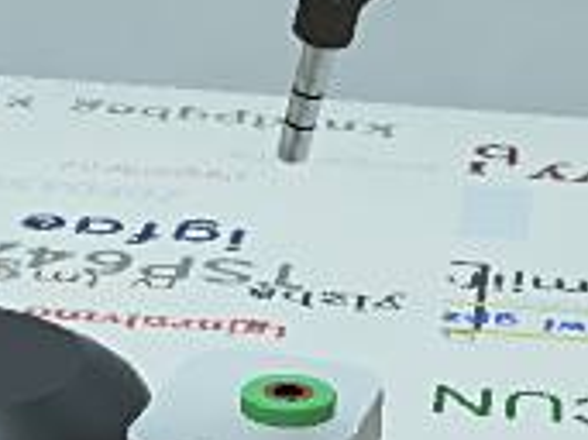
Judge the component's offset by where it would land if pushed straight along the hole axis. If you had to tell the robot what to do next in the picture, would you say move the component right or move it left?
I'd say move it right.

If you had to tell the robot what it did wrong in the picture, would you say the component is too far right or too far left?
I'd say it's too far left.

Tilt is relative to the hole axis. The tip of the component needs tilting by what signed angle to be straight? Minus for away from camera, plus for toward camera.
+17°

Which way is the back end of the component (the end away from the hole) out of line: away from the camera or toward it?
Toward it

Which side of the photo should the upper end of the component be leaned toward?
The left.

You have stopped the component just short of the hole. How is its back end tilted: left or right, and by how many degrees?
Right, 10°

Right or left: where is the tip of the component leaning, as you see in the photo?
left
